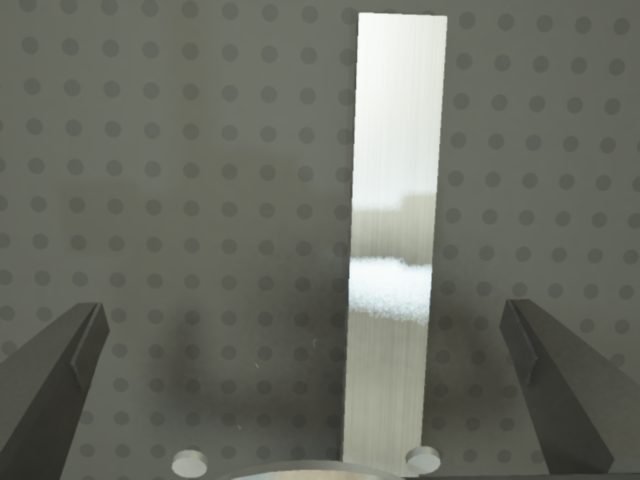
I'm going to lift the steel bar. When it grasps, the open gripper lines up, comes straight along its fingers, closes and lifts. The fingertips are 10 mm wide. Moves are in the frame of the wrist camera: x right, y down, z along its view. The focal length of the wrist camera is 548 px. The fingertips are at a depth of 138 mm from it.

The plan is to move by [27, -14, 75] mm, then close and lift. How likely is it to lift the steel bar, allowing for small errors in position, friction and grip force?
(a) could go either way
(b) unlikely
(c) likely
c
